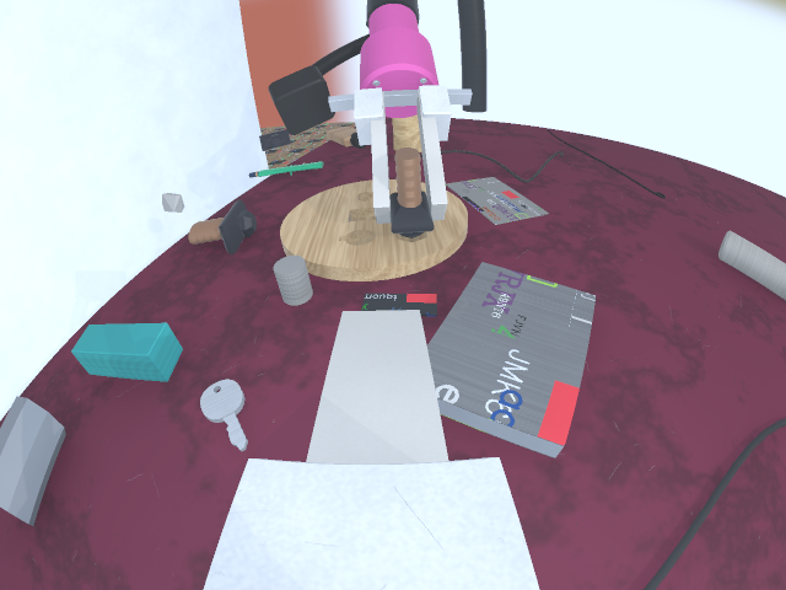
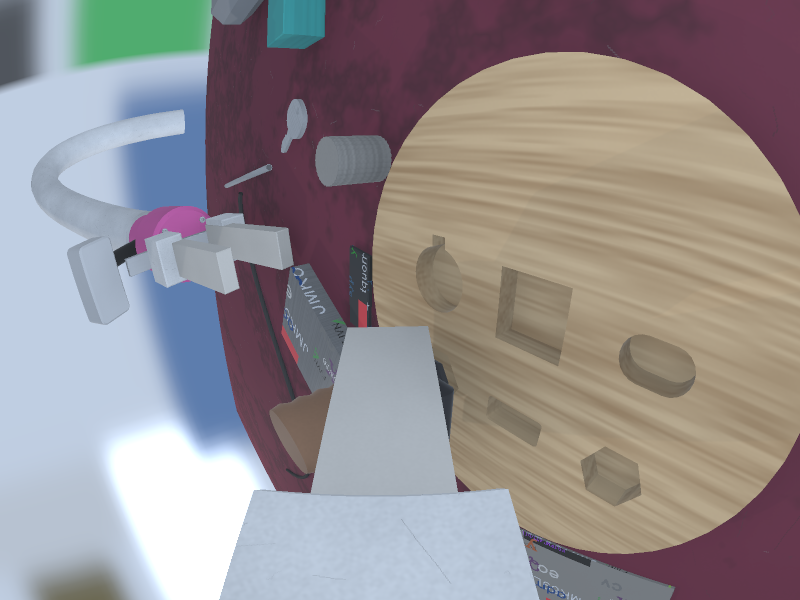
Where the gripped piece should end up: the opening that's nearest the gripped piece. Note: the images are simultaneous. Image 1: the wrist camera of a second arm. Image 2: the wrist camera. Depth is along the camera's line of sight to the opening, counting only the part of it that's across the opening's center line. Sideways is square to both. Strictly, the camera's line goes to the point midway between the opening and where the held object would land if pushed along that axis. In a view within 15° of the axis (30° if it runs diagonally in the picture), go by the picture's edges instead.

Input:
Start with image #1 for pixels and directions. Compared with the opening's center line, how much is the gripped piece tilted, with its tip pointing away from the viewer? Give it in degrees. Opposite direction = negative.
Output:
0.0
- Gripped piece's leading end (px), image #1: (411, 233)
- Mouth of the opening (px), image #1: (411, 233)
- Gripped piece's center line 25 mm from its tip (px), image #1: (409, 198)
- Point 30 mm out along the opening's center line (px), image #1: (409, 191)
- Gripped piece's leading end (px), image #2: (434, 374)
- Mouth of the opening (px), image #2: (434, 373)
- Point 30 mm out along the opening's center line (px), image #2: (360, 408)
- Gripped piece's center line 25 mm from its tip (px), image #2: (374, 402)
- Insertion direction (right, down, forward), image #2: [0.79, -0.25, 0.57]
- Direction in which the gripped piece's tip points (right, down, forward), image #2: [0.79, -0.24, 0.57]
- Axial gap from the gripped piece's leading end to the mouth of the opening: 0.2 mm
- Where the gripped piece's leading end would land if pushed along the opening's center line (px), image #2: (435, 374)
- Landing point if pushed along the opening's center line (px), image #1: (411, 233)
